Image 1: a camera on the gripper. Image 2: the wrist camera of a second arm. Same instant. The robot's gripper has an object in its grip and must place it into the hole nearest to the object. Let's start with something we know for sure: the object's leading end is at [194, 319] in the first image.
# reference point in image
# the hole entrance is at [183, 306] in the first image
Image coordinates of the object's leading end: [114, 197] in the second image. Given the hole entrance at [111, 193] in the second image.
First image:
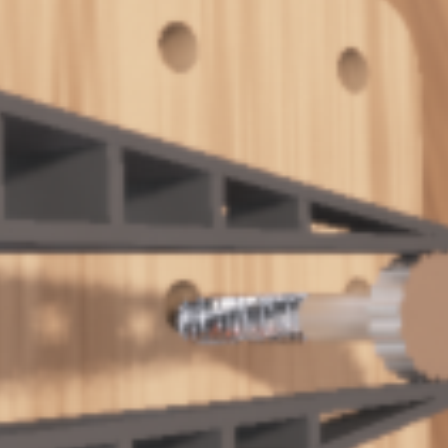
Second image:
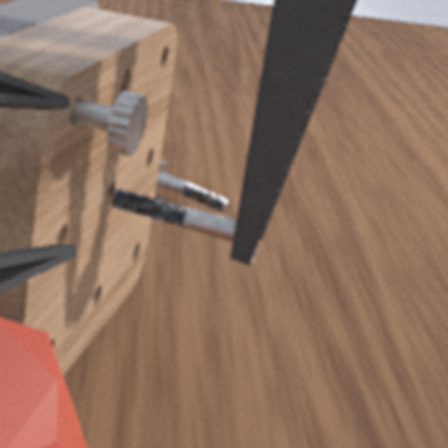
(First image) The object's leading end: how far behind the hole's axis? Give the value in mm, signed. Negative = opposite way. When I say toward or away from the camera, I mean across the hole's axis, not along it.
0.1

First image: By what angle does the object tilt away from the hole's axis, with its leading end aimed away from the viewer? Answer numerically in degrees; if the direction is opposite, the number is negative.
-0.6

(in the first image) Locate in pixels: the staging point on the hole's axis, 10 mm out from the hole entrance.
[238, 304]

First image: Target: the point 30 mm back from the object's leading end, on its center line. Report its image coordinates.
[373, 316]

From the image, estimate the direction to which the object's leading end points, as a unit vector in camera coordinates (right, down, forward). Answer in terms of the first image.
[-0.79, 0.05, 0.61]

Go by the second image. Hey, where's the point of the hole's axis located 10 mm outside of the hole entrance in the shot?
[144, 202]

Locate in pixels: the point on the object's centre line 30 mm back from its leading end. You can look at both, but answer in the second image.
[220, 227]

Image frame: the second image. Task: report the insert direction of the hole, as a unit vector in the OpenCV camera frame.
[-0.91, -0.23, 0.34]

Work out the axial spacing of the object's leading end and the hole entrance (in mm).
1.9 mm

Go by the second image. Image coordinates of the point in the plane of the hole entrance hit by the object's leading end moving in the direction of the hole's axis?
[108, 195]

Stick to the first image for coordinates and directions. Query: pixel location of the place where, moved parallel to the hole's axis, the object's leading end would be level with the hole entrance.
[184, 320]

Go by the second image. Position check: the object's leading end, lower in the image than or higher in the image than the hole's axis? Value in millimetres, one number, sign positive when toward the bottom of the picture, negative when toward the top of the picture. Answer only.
0.8
